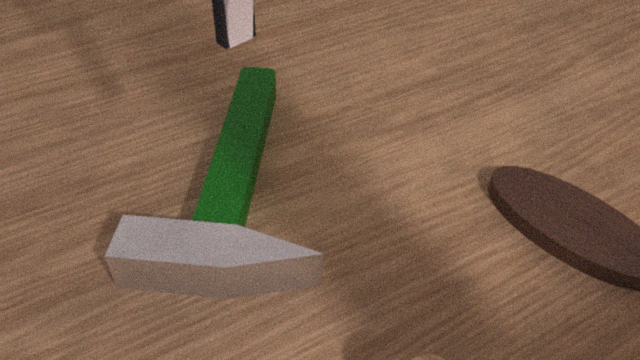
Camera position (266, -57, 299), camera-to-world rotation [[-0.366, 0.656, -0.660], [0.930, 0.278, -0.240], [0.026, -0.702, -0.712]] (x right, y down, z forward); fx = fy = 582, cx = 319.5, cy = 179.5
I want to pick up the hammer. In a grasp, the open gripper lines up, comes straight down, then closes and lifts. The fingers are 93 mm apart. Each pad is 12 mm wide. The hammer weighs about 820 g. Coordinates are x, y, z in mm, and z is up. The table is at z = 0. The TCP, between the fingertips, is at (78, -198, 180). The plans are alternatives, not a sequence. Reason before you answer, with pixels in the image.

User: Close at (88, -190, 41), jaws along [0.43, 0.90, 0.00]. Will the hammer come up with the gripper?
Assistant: Open fingertips: (162, 183) and (257, 277)
Their height above the table: 41 mm
Way in: clear.
Between the pads: nothing. They close 9 mm short of it.
Answer: No

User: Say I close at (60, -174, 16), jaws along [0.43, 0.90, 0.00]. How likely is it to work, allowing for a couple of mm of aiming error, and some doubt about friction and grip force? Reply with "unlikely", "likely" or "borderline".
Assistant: Open fingertips: (212, 188) and (305, 274)
Their height above the table: 16 mm
Way in: a finger hits the hammer at (314, 253).
Answer: unlikely
